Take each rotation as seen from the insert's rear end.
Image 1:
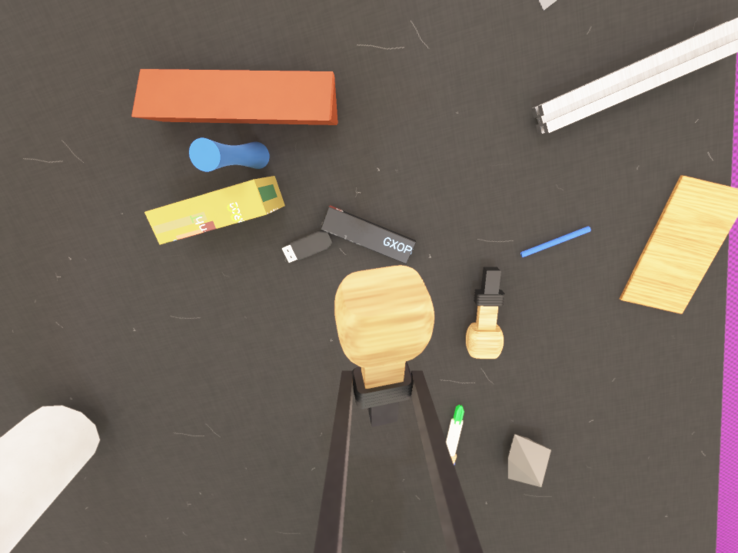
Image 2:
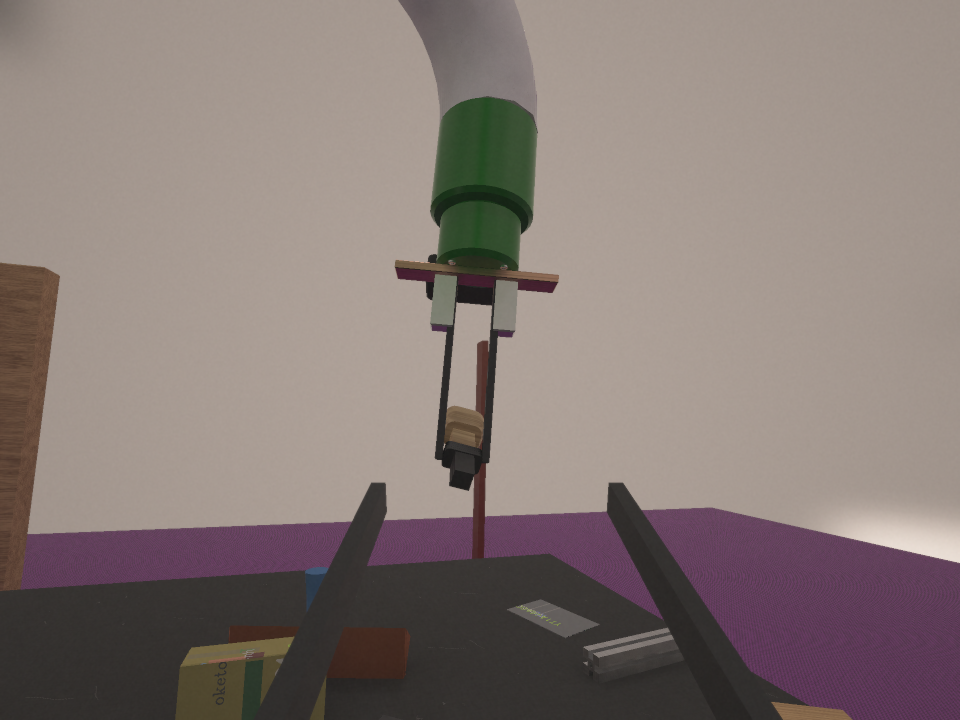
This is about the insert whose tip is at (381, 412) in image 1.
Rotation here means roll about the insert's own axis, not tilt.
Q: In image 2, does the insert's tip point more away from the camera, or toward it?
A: Toward

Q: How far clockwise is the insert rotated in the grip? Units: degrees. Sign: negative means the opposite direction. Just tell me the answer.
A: -11.6
